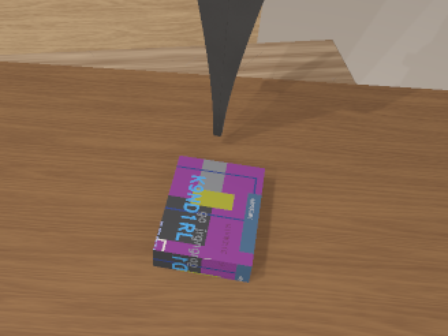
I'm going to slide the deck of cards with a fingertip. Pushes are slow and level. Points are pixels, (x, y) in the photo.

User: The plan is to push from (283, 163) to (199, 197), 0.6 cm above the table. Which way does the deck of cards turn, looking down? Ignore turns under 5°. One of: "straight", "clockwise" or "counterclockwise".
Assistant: counterclockwise
